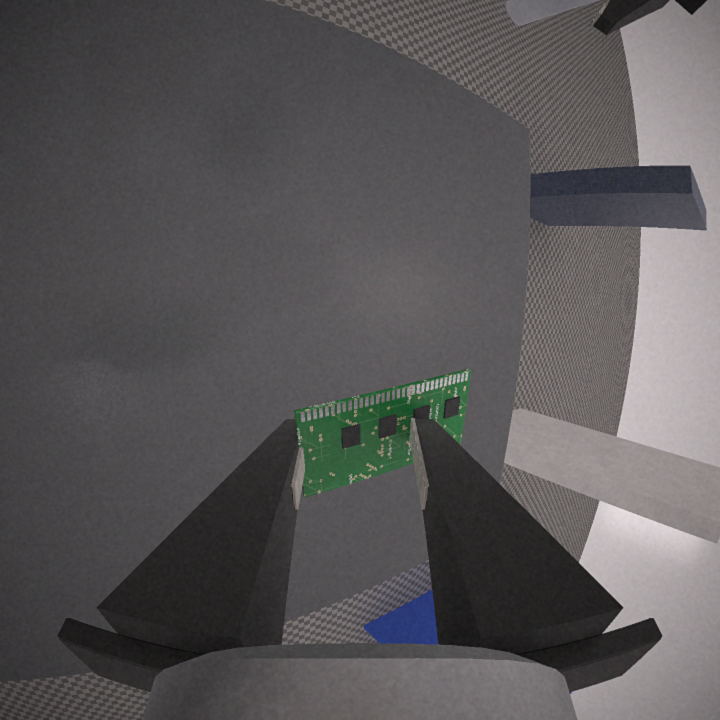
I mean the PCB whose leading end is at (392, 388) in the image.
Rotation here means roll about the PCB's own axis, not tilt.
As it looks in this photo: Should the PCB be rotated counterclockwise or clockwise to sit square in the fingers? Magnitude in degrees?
25.7° clockwise

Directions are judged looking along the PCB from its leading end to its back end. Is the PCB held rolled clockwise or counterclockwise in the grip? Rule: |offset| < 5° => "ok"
Counterclockwise

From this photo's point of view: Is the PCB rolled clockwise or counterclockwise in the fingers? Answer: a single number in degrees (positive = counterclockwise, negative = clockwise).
25.7

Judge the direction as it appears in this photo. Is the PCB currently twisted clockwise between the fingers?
No
